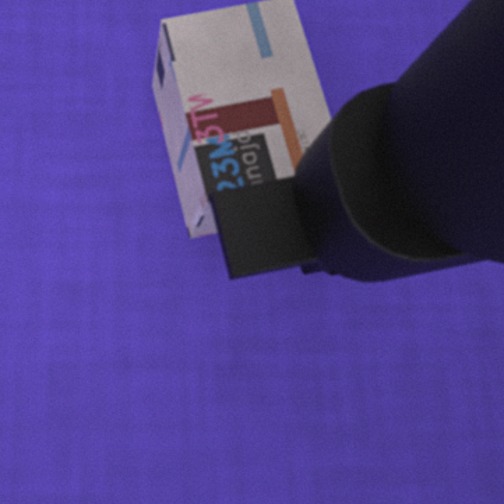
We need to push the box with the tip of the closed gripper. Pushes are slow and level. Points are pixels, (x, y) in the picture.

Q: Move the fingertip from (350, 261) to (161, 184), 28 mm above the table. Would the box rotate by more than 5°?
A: Yes
